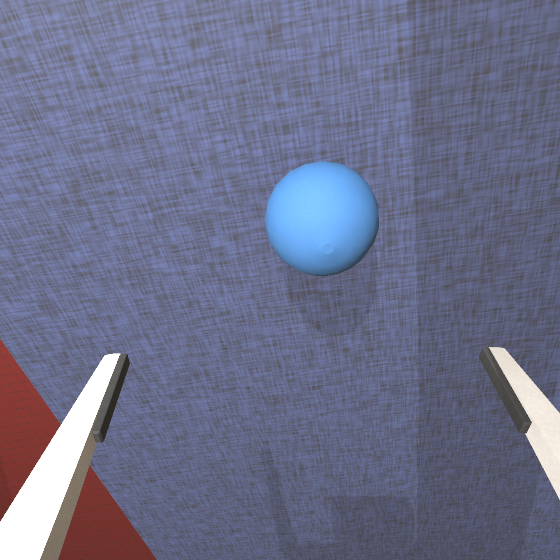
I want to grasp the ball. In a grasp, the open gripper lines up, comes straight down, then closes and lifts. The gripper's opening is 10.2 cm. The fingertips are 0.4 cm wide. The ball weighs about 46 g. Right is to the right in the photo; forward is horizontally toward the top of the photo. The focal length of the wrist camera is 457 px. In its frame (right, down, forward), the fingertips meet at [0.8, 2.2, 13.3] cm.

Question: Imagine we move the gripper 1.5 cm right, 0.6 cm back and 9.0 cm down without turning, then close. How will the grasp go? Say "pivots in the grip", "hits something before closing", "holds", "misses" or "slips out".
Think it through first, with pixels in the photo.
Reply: Open fingertips: [213, 224] and [435, 222]
Their height above the table: 3.0 cm
Way in: clear.
The fingers overlap it by 2.2 cm from their tips.
Width at the pads: 5.1 cm
Once gripped, the pads press on it about 10° from head-on.
Weight: about 46 g
Center of mass: [321, 219], 0.1 cm horizontally from the middle of where it's gripped
The pads can hold that.
Answer: holds

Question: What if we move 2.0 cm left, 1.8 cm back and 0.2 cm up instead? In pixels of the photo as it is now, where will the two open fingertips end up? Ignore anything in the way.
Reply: [71, 407] and [402, 400]

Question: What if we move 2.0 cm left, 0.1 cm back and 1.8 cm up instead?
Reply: [35, 412] and [430, 404]

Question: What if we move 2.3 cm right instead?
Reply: [210, 356] and [558, 350]
